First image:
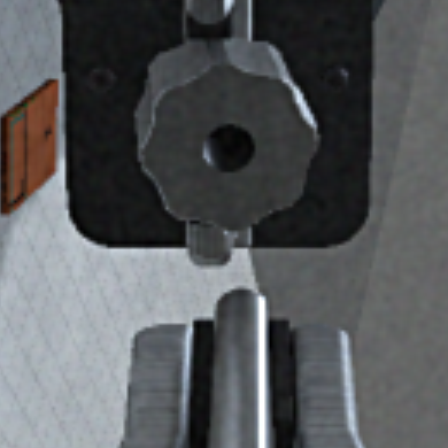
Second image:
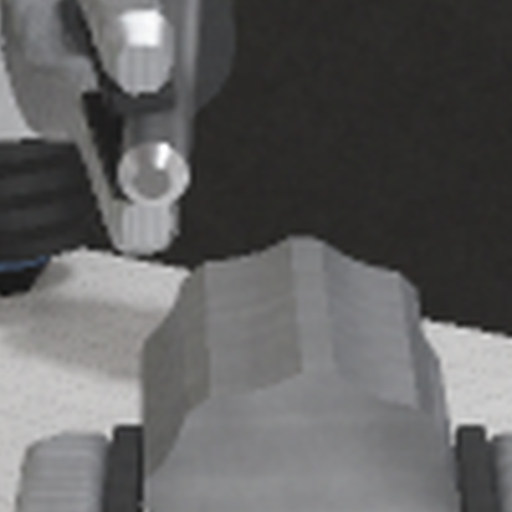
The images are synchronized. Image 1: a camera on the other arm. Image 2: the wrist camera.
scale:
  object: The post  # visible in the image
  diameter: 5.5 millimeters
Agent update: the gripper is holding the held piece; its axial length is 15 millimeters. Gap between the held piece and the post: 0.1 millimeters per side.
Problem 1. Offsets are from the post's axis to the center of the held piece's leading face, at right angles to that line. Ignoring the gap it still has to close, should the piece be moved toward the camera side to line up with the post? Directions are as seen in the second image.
Yes
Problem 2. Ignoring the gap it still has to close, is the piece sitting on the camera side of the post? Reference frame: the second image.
No
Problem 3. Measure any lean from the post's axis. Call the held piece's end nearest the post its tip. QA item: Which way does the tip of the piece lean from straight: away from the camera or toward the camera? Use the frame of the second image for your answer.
The tip leans 5° toward the camera.
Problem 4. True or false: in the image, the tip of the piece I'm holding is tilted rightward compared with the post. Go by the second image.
False
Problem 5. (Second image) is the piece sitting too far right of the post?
yes
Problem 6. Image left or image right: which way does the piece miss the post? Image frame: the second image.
Image right
